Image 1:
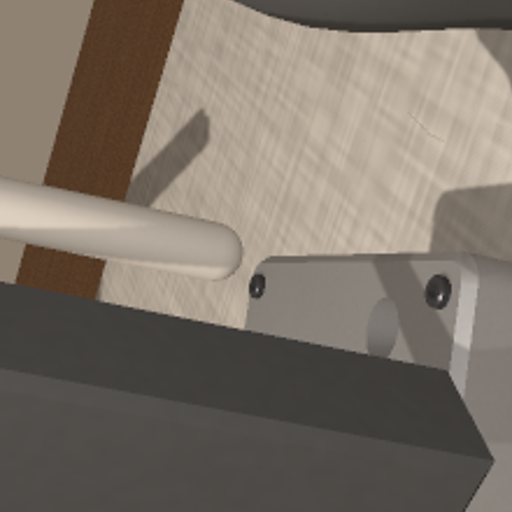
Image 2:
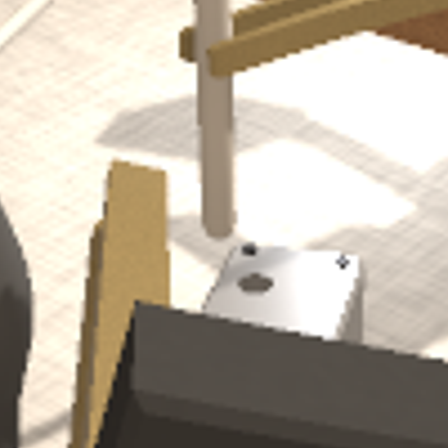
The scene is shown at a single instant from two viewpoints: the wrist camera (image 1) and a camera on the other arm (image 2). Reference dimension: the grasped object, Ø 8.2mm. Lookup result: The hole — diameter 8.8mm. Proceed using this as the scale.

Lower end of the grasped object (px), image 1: [240, 257]
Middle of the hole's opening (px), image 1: [381, 329]
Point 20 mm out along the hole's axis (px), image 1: [243, 301]
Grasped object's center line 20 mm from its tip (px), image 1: [104, 228]
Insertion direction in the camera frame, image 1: [0.96, 0.21, 0.16]
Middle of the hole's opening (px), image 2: [255, 283]
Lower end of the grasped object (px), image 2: [219, 236]
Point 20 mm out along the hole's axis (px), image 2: [254, 216]
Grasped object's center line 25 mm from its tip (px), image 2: [216, 145]
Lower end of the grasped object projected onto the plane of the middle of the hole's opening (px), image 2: [221, 298]
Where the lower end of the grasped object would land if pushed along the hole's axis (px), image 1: [360, 282]
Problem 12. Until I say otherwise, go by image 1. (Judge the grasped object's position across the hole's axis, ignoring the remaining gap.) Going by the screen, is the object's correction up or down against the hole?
The correction is down on the screen.
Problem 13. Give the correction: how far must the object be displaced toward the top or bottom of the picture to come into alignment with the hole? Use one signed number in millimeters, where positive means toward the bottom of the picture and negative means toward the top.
+5.8 mm
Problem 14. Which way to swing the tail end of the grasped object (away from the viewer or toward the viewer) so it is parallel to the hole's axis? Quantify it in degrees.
0.0°
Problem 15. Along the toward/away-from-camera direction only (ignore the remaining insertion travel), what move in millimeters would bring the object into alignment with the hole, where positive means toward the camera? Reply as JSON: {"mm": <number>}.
{"mm": 8.6}
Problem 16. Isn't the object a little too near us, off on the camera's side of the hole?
No
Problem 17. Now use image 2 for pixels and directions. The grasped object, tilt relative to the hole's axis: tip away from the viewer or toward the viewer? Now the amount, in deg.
0.0°
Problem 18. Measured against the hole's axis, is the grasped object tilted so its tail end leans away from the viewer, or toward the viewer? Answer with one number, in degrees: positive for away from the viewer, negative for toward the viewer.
0.0
